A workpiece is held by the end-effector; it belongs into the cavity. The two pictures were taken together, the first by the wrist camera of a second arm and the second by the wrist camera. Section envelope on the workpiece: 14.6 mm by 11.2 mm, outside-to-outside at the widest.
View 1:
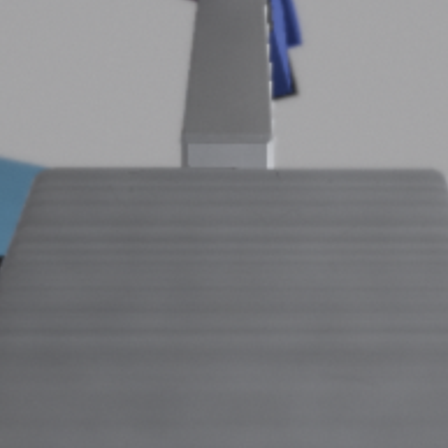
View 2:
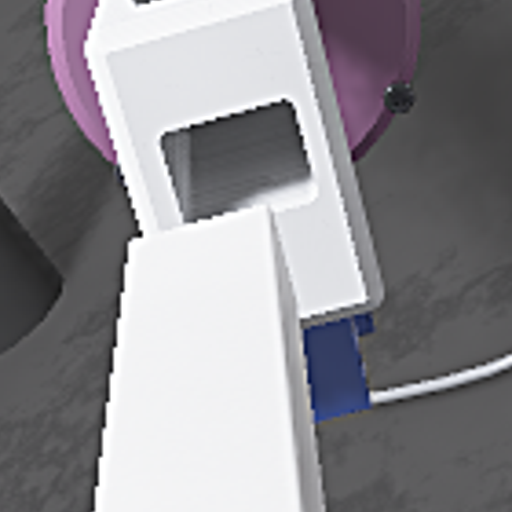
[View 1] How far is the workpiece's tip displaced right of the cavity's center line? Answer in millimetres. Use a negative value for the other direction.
-3.3

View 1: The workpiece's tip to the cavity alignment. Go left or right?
Right

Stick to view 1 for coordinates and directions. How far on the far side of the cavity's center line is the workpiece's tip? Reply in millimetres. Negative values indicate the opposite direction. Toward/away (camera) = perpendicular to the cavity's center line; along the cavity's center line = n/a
3.9

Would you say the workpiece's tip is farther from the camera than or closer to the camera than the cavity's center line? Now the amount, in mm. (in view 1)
3.9 mm farther

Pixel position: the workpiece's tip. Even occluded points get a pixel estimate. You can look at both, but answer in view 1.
[227, 191]

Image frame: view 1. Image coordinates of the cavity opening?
[257, 266]

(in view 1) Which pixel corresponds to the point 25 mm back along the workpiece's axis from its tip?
[229, 106]

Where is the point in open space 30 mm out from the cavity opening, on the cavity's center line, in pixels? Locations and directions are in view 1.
[254, 136]

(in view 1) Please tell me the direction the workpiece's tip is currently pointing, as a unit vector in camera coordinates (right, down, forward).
[0.02, 0.46, -0.89]

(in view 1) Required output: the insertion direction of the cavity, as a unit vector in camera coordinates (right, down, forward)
[0.02, 0.46, -0.89]

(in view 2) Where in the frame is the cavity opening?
[238, 167]

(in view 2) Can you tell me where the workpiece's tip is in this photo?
[214, 271]

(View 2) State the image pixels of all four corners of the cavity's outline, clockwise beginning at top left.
[156, 134], [292, 96], [319, 200], [187, 236]

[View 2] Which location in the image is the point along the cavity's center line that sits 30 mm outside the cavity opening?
[243, 254]

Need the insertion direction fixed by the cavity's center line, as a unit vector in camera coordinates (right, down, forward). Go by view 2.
[-0.03, -0.46, 0.89]

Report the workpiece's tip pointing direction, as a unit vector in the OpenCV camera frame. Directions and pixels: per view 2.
[-0.03, -0.46, 0.89]

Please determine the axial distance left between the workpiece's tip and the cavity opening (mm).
22.7

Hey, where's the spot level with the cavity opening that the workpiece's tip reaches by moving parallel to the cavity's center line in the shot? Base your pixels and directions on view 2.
[213, 204]

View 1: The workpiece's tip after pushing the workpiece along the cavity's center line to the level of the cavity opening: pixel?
[225, 298]

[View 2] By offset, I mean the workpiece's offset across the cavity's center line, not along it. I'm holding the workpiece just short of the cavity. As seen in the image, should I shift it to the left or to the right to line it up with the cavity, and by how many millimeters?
To the right, 3.0 mm
